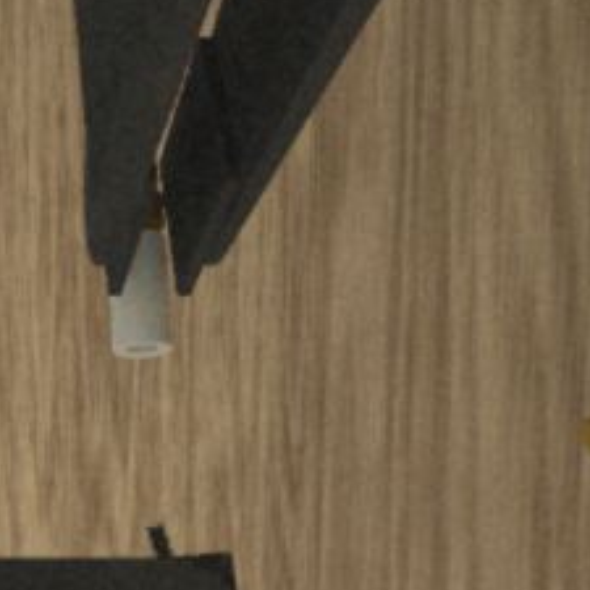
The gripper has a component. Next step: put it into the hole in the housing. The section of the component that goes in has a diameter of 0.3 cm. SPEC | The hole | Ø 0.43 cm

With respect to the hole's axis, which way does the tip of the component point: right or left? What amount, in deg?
Left, 14°
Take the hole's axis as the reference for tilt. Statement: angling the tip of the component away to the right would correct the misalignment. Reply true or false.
true
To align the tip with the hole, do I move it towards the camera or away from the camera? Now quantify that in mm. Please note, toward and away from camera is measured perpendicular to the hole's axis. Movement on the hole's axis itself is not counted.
Towards, 3.8 mm
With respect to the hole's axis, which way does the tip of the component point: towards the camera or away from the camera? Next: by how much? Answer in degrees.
Unclear from this view: probably between 21° towards and 8° away. I'd look again from closer, or from another side.
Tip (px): (154, 524)
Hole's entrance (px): (143, 350)
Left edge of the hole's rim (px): (126, 351)
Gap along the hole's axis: 23.1 mm
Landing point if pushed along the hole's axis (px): (144, 357)
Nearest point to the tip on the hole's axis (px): (153, 521)
